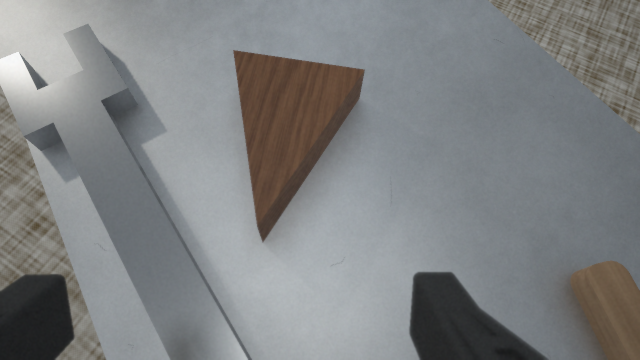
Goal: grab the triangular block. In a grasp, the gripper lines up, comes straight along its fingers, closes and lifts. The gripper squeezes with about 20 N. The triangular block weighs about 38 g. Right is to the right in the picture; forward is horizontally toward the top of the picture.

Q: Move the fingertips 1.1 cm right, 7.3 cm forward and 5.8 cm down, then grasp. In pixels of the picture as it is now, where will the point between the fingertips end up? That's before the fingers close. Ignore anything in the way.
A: (298, 160)

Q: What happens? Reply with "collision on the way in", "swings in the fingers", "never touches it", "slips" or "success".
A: success
